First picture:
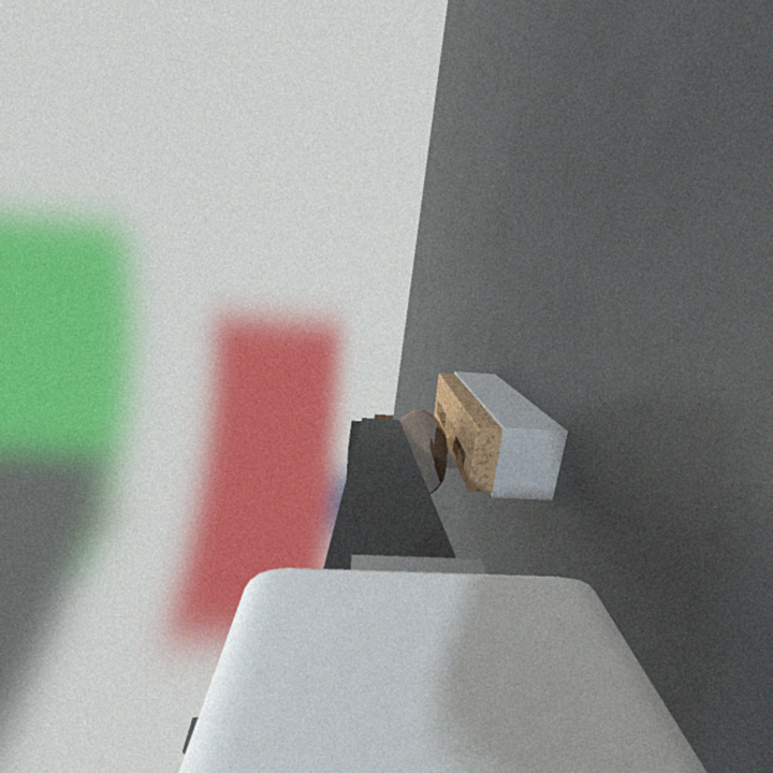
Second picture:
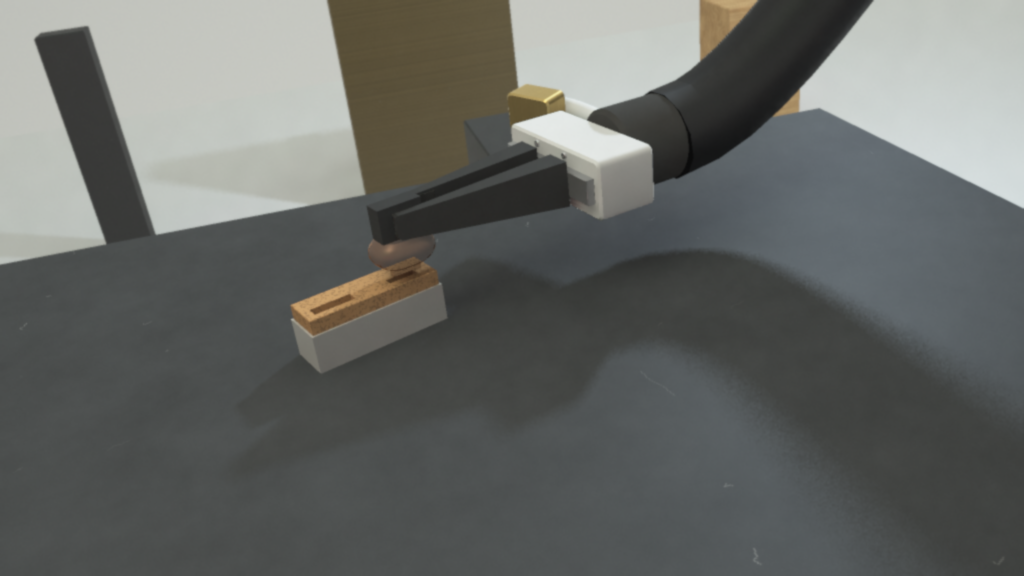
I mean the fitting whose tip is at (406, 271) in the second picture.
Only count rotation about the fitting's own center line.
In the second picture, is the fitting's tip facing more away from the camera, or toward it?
Away
